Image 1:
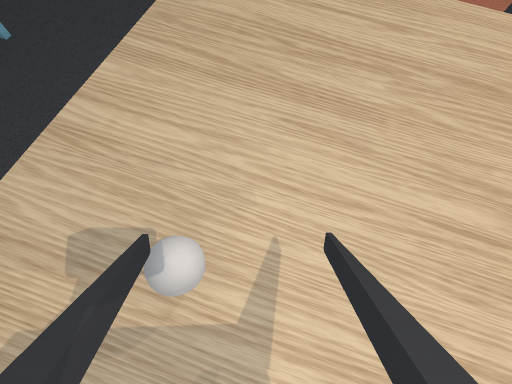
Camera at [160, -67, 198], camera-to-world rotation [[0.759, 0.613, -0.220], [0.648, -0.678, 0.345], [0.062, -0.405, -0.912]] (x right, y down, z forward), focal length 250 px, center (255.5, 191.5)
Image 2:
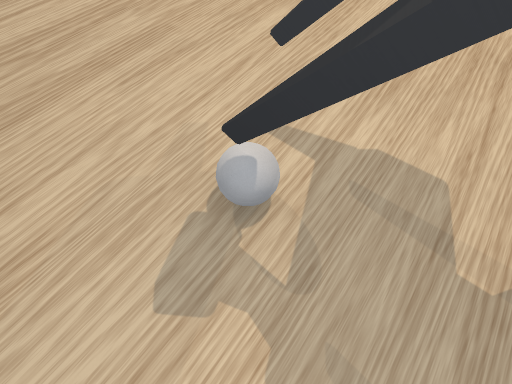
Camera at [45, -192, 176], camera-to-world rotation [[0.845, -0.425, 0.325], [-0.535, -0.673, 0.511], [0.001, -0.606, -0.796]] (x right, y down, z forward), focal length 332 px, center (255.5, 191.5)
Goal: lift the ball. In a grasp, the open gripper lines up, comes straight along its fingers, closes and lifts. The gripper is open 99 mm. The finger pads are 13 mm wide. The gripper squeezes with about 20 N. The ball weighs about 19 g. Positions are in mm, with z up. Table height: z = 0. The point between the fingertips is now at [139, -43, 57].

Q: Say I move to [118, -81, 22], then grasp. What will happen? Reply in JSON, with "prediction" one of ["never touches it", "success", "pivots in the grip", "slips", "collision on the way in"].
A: {"prediction": "success"}
